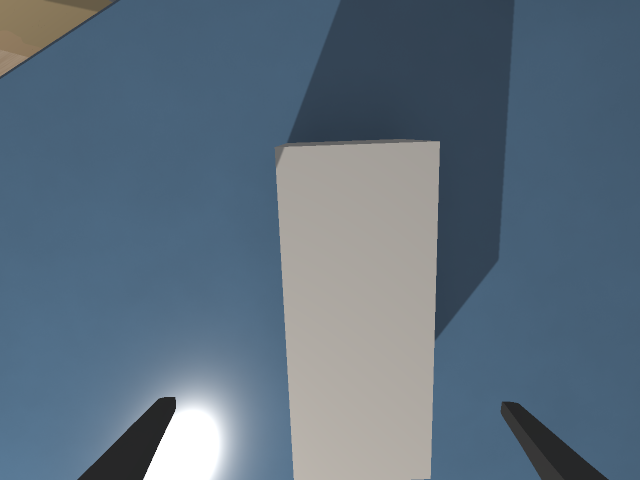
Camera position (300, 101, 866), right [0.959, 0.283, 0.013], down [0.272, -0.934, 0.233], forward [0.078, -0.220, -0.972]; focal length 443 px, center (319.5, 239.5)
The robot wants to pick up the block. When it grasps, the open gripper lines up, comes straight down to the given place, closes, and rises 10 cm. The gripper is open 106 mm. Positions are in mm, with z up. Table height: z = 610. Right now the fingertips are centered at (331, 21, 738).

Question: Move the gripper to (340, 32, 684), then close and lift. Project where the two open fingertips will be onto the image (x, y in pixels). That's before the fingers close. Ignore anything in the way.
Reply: (237, 314) and (477, 318)

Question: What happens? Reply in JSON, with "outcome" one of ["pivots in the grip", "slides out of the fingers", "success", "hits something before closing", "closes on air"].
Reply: {"outcome": "success"}
